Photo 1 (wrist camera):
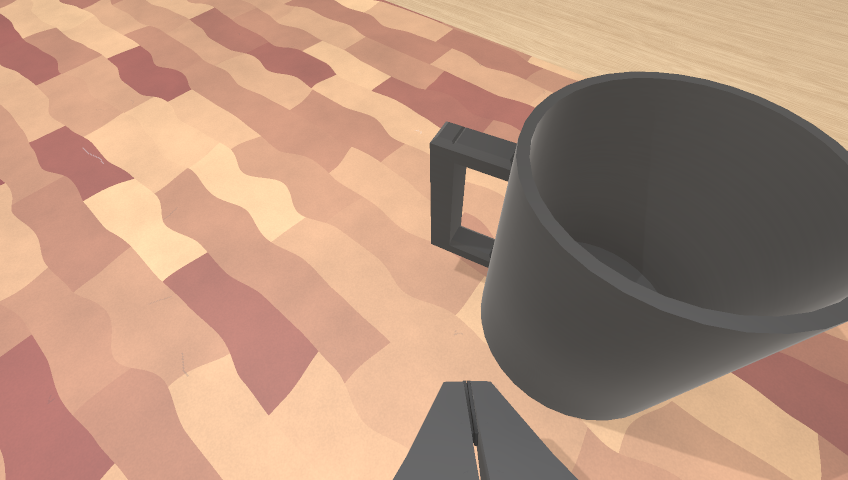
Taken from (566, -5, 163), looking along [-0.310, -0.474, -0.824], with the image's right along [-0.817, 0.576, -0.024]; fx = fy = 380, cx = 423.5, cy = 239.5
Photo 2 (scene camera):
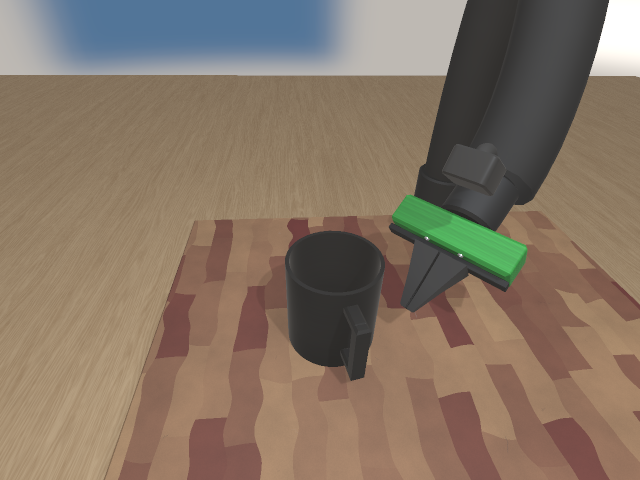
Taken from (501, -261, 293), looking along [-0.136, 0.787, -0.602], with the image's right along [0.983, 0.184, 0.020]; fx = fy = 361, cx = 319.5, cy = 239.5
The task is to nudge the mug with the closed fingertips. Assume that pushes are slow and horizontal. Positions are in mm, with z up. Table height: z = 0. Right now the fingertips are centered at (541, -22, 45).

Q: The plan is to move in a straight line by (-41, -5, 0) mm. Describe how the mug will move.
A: It slides along with almost no turn.

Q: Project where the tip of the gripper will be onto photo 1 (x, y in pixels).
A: (552, 300)

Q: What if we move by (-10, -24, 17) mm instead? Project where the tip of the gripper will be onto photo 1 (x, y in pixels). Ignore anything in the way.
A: (445, 283)

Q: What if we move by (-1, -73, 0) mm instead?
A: (351, 224)
